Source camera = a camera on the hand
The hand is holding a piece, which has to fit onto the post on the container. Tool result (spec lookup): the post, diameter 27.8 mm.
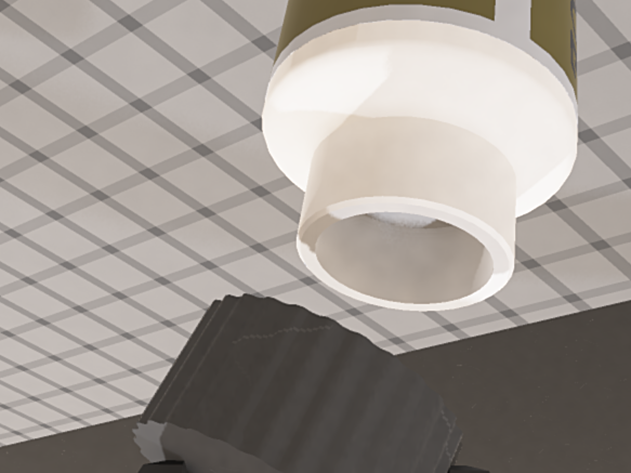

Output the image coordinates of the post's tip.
(403, 260)

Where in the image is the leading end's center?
(329, 381)

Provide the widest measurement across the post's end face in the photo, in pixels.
210 px

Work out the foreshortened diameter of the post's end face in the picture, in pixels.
105 px

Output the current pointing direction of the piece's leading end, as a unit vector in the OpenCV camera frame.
[0.45, -0.69, 0.57]

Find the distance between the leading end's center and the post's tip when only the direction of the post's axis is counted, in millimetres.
16.7 mm

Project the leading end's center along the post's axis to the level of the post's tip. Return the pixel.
(348, 257)

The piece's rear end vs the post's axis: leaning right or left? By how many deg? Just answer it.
left, 18°

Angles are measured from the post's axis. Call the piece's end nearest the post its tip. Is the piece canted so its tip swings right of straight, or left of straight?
Right

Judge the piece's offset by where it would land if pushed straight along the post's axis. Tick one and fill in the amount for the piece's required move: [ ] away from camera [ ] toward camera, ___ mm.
Toward camera, 1.2 mm

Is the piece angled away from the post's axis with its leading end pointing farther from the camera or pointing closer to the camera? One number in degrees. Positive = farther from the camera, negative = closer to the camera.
-1

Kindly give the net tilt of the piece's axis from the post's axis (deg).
18°
